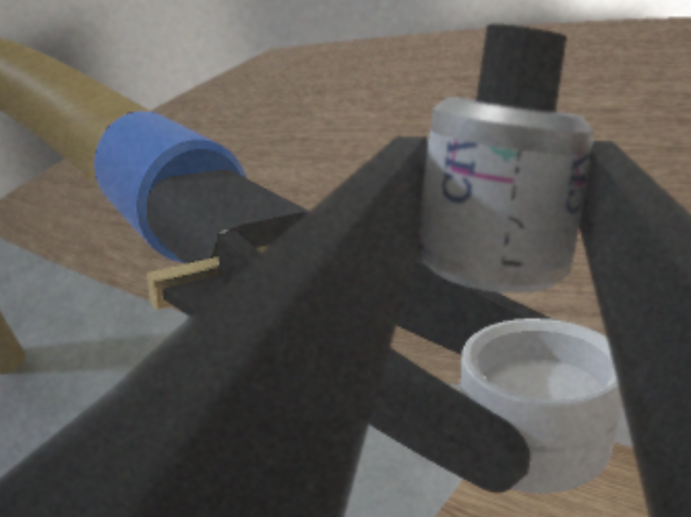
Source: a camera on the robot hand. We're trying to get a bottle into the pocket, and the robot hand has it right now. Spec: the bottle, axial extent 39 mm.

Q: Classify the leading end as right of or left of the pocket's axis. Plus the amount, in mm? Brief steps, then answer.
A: Leading end at (492, 268), pocket at (546, 356)
Gap along the axis ≈ 23.8 mm
Pushed straight in, it lands at (483, 387)
Its miss has a component of 59.0 px left
Scale that way ≈ 5.32 px/mm
Offset = 59.0 / 5.32 = 11.1 mm
So: Left, 11.1 mm

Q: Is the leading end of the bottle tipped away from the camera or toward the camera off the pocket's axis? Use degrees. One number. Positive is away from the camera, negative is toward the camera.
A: -5

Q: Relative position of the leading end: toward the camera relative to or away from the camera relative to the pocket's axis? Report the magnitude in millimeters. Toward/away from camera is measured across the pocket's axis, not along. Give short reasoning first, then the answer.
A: Leading end at (492, 268), pocket at (546, 356)
Gap along the axis ≈ 23.8 mm
Pushed straight in, it lands at (483, 387)
Its miss has a component of 37.3 px toward the camera
Scale that way ≈ 2.81 px/mm
Offset = 37.3 / 2.81 = 13.3 mm
So: Toward, 13.3 mm

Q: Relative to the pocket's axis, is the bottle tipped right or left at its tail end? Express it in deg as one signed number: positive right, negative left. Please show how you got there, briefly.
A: Leading end at (492, 268)
30 mm back along its center line: (518, 85)
If it were straight, that would be at (506, 84)
The difference has a component of 12.0 px right
At about 6.48 px/mm, that's 12.0 / 6.48 = 1.9 mm
Its tail end leans asin(1.9 / 30) = 4° that way, so its leading end points left
So: 4

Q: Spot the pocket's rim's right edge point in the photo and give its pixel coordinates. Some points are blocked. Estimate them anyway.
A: (613, 360)

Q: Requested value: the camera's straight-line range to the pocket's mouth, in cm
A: 11.8 cm

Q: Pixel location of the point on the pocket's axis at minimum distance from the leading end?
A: (558, 246)

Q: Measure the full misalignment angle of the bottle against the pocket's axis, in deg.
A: 6 degrees
